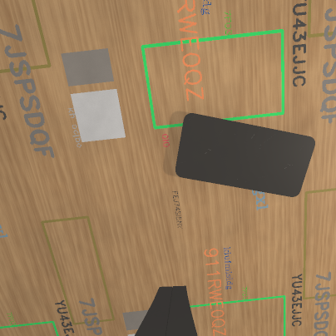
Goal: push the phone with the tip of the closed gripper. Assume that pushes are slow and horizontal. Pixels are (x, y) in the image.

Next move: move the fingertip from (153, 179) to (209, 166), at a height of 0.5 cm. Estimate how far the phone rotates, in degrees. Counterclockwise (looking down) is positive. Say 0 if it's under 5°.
0
